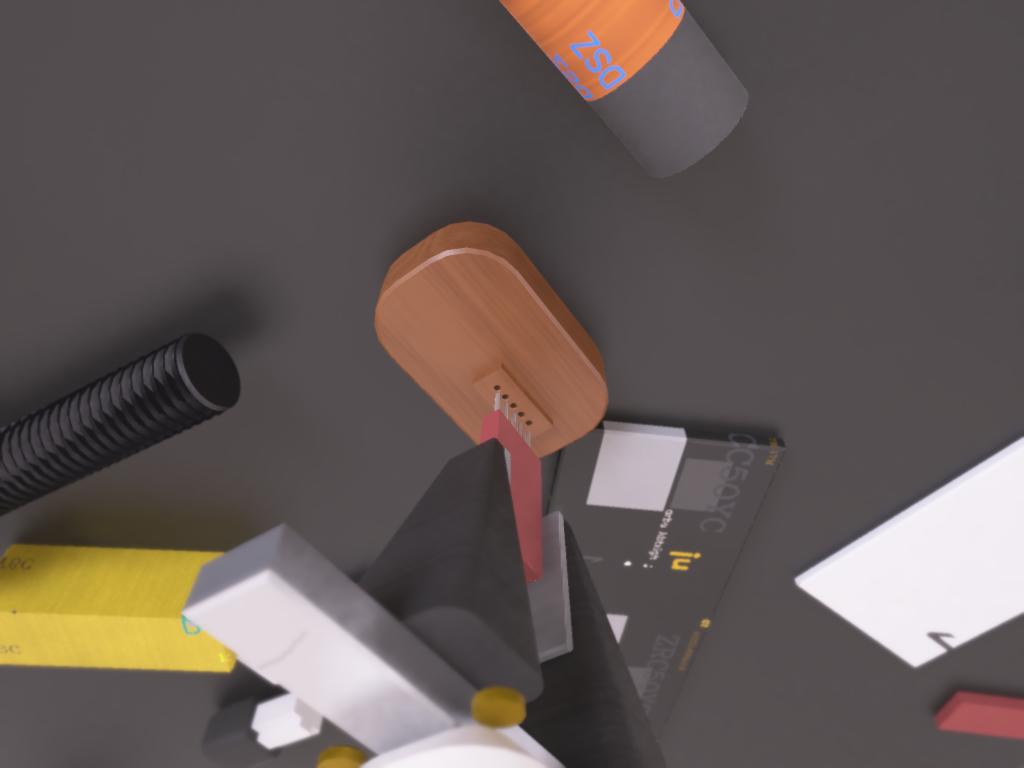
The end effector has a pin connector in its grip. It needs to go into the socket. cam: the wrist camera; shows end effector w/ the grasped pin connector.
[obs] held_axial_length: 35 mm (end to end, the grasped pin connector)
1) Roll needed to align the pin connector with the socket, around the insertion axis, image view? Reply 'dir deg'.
ccw 3

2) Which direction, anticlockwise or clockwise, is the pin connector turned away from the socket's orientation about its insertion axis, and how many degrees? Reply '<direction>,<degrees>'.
clockwise,3

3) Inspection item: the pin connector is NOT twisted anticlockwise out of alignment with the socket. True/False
True

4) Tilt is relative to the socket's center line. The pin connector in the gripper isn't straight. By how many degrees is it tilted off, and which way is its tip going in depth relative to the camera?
2°, tip away from the camera
